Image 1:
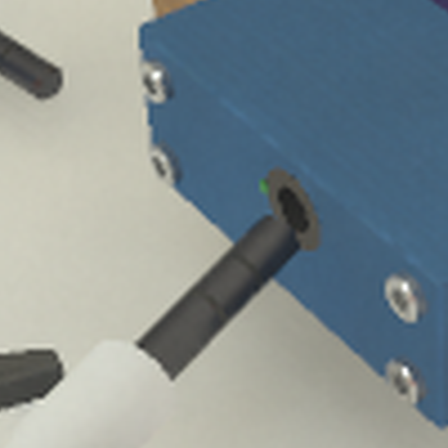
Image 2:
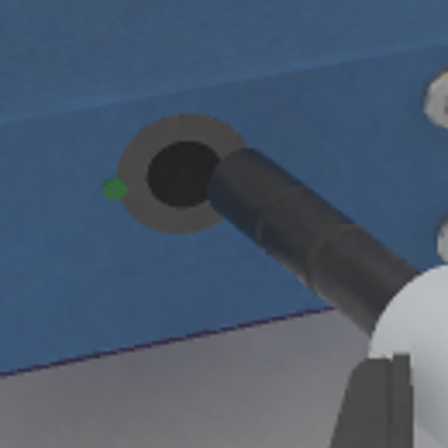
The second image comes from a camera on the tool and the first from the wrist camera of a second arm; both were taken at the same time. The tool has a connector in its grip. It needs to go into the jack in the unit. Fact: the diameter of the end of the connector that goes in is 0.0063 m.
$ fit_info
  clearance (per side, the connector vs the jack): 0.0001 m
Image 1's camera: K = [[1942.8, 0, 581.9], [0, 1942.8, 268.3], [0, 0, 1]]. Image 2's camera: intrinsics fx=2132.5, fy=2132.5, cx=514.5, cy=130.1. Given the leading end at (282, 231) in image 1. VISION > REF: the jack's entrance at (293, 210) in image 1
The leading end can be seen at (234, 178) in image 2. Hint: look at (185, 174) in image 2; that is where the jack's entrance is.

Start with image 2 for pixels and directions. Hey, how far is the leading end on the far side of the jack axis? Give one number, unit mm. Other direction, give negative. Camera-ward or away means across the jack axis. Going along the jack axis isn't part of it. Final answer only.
-0.6
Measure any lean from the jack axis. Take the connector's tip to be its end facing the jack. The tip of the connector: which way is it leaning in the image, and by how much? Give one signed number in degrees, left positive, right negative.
20°
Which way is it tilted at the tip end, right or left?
left
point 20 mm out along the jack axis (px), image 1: (160, 275)
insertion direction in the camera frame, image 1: [0.74, -0.42, 0.52]
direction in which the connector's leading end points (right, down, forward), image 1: [0.46, -0.58, 0.67]
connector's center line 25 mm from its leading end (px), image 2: (398, 306)
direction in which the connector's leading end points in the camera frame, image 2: [-0.59, -0.38, 0.71]
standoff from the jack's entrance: 4.3 mm
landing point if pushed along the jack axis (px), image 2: (226, 154)
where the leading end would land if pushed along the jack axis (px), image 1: (310, 218)
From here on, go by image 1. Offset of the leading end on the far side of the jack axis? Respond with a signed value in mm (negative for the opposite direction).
-3.5
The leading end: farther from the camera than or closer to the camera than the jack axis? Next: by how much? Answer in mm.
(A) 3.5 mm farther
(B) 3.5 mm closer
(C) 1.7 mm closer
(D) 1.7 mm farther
B
